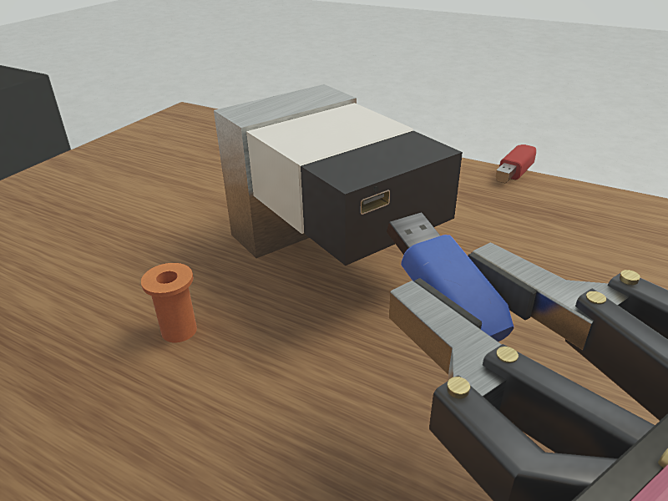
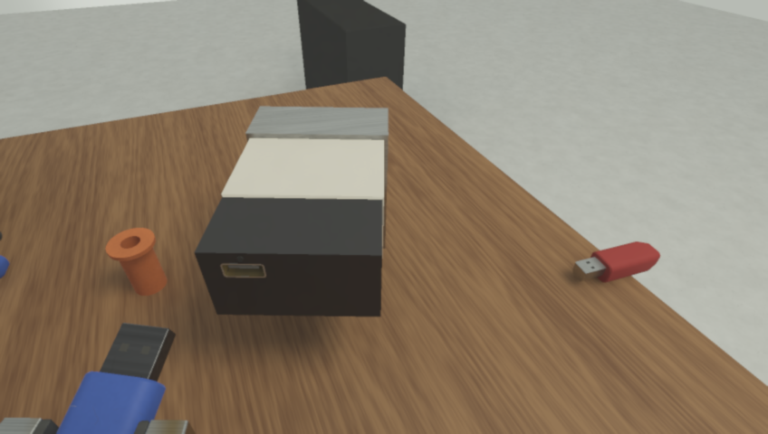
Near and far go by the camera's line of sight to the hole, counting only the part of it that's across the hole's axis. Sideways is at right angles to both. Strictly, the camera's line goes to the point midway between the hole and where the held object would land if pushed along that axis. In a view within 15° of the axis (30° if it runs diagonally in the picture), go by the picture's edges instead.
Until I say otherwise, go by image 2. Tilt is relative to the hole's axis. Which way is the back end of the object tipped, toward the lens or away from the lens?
Away from the lens
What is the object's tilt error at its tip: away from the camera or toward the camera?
The tip is off by 19° toward the camera.
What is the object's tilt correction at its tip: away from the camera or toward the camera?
The tip needs 19° away from the camera.
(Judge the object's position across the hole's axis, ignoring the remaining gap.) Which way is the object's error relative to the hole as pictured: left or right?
Left
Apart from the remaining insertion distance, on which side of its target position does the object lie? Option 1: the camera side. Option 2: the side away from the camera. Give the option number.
1
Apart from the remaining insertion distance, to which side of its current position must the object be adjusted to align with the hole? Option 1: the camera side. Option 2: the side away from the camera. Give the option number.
2
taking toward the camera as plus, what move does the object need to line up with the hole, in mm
-3 mm
